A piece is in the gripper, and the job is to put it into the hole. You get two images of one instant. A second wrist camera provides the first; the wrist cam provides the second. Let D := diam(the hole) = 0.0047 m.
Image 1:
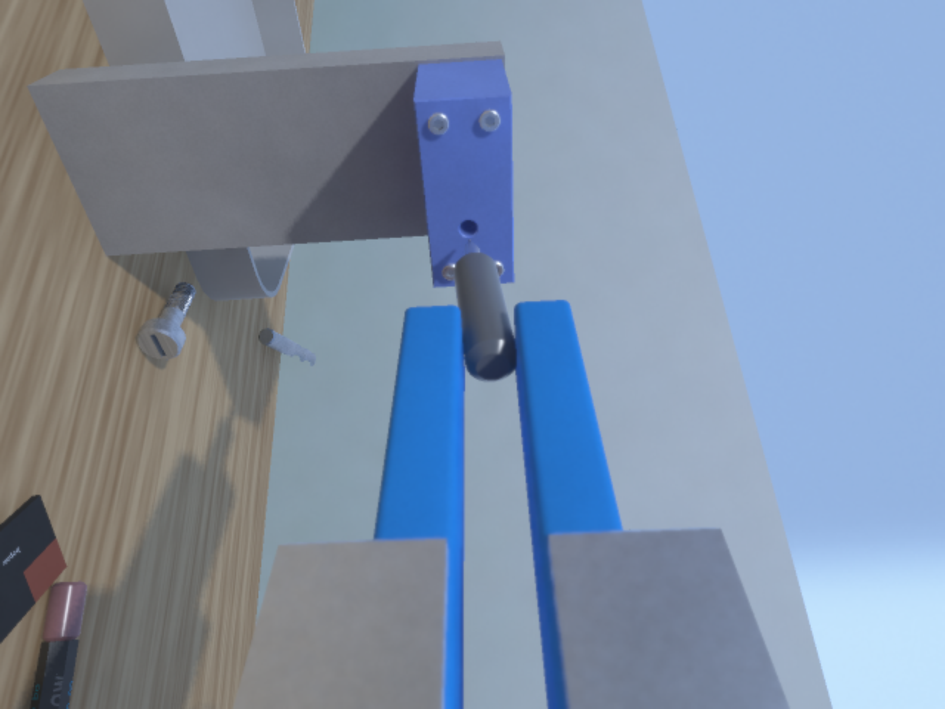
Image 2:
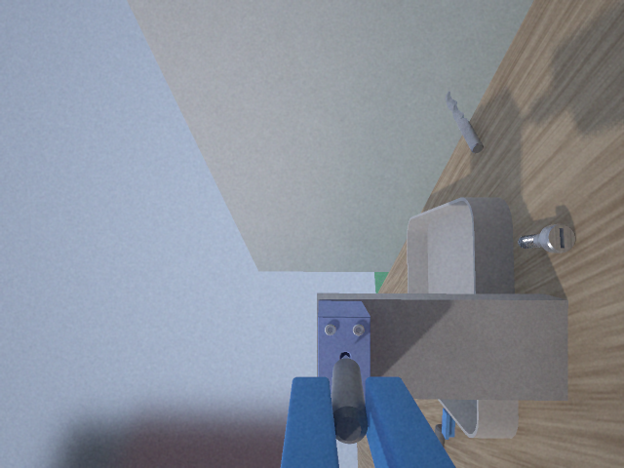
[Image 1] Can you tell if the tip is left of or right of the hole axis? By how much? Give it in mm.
0 mm
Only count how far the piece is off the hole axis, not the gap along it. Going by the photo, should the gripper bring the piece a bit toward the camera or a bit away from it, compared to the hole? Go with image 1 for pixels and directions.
A bit toward the camera, 2 mm.
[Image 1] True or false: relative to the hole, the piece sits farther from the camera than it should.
True
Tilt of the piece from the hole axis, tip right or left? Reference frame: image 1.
Left
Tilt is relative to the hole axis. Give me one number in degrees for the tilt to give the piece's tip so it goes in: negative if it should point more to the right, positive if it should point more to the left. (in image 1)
-3°
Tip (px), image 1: [469, 240]
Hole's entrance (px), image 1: [468, 228]
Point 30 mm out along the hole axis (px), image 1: [472, 287]
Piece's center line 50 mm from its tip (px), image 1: [490, 351]
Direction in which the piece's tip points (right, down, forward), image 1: [-0.09, -0.60, 0.80]
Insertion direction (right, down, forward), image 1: [-0.03, -0.61, 0.79]
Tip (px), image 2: [345, 355]
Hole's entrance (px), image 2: [345, 357]
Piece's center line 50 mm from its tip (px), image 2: [348, 418]
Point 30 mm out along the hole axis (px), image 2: [351, 387]
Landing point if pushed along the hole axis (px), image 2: [345, 353]
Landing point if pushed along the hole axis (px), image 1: [468, 235]
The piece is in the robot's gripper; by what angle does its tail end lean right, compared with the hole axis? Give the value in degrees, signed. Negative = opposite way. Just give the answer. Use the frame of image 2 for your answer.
-3
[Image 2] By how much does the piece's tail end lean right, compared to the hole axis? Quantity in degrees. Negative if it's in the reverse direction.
-3
